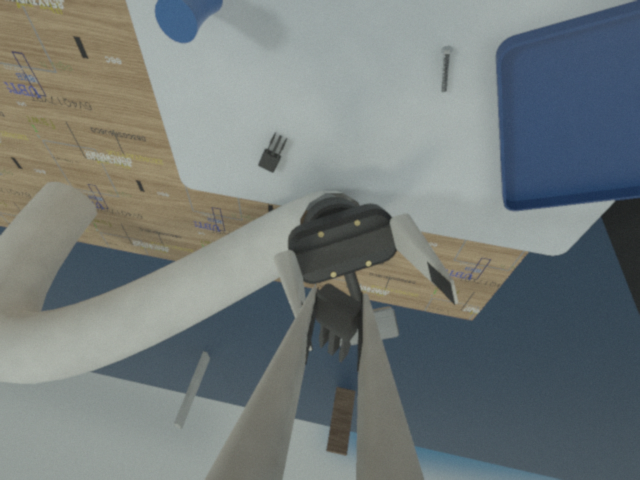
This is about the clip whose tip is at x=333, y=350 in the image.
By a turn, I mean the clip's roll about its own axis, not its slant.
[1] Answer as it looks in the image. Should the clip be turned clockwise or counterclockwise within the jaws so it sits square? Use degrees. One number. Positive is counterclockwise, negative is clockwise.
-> 31

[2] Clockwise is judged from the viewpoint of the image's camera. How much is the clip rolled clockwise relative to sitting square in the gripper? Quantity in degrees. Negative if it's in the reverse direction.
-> 31
